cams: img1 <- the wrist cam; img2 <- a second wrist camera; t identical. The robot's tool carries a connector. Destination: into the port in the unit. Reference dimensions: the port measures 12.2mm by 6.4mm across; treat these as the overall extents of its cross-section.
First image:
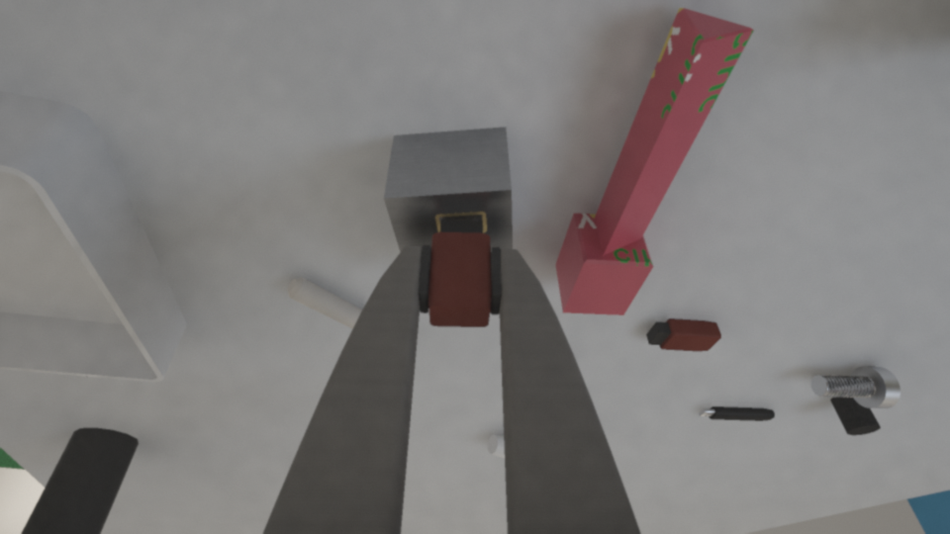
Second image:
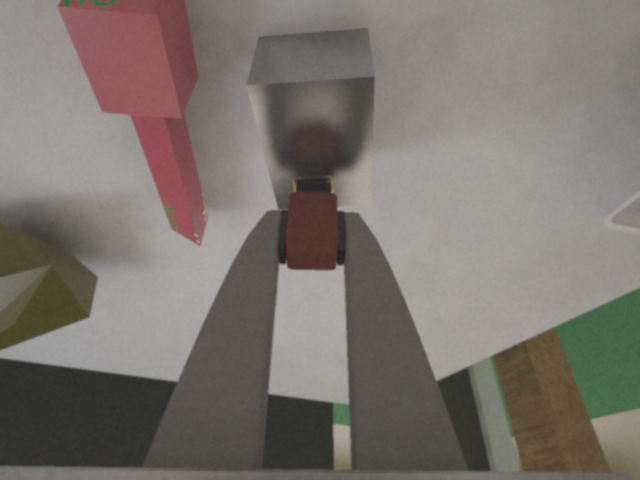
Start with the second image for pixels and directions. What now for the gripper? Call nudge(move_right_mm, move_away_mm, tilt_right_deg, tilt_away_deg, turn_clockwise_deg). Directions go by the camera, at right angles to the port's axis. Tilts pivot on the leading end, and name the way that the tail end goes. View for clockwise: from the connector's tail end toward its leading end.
nudge(0.0, 0.0, -1, 0, -7)
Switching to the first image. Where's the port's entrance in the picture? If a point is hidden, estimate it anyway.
[461, 223]
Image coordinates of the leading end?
[461, 227]
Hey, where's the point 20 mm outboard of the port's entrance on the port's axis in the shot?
[461, 278]
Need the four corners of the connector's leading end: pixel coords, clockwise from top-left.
[440, 219], [482, 220], [481, 235], [441, 234]
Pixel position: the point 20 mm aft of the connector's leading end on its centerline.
[460, 283]
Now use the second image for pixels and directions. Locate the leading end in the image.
[313, 188]
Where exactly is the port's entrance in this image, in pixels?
[313, 185]
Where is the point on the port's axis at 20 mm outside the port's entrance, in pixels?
[311, 230]
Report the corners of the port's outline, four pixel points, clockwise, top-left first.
[294, 179], [330, 177], [331, 191], [297, 192]
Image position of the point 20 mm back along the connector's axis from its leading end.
[312, 234]
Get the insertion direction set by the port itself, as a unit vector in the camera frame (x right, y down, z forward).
[0.02, -0.79, 0.62]
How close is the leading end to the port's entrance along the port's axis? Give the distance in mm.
1.5 mm
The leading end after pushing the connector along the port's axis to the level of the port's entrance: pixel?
[313, 185]
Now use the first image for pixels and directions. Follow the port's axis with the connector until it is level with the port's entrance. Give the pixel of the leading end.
[461, 223]
